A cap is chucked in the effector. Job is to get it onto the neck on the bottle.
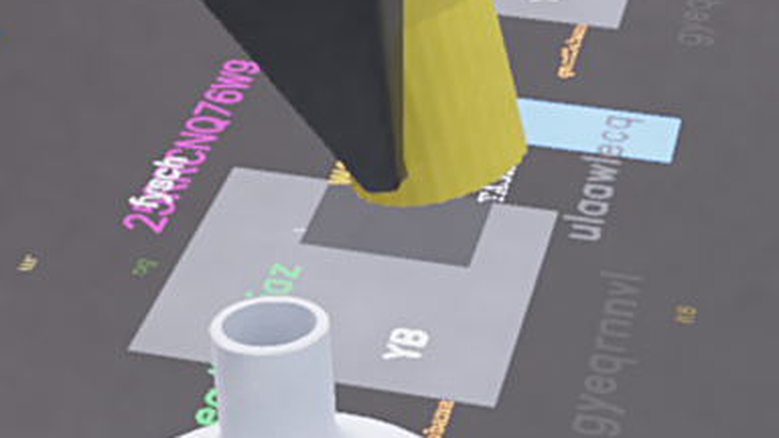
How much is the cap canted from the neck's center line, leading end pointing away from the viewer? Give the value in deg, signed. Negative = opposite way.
0
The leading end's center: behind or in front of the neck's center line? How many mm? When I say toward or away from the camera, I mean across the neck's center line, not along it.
10.8 mm in front
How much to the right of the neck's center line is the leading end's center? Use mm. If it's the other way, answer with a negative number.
25.3
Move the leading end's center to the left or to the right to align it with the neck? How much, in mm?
25.3 mm left
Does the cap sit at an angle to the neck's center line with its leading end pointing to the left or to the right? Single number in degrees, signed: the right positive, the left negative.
11
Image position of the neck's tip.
(269, 323)
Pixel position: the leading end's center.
(438, 162)
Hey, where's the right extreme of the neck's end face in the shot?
(328, 319)
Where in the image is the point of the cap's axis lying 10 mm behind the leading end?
(421, 97)
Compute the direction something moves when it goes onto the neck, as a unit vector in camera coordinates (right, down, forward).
[0.06, 0.89, 0.44]
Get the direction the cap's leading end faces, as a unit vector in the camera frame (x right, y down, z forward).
[0.26, 0.86, 0.44]
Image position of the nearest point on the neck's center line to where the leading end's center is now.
(254, 142)
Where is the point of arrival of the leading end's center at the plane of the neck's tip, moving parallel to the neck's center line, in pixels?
(447, 348)
